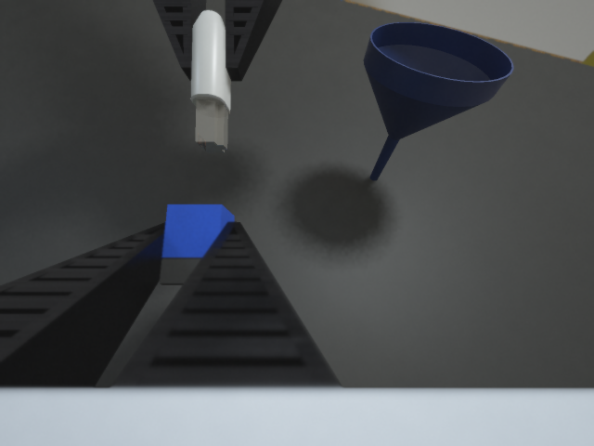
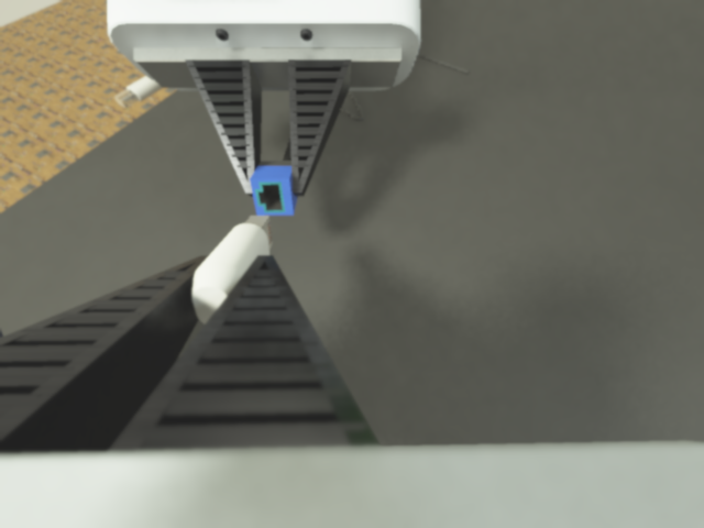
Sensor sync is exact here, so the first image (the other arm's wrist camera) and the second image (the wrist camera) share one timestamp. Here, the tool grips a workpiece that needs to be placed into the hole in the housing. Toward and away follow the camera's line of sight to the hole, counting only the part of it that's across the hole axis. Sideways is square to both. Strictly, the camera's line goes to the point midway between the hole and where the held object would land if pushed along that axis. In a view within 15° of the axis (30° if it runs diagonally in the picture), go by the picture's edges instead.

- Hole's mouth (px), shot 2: (272,197)
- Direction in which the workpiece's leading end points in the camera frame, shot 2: [-0.02, -0.47, 0.88]
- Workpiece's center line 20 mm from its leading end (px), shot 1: (211,94)
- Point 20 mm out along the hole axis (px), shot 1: (208,156)
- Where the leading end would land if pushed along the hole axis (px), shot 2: (273,201)
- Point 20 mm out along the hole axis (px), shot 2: (263,220)
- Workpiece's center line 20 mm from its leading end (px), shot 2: (246,254)
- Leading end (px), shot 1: (210,148)
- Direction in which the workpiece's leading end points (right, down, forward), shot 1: [-0.01, 1.00, -0.04]
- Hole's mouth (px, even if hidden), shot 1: (204,210)
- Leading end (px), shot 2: (262,230)
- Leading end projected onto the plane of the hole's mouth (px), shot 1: (206,212)

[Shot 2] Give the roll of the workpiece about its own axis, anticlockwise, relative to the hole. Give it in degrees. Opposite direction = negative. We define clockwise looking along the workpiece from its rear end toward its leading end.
-1.5

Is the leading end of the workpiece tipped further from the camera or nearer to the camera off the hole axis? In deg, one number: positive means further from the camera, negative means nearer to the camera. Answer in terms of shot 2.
+8.0

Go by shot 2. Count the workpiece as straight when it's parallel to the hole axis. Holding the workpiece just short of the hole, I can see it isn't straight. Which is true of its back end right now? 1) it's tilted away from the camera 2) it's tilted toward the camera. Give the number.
2
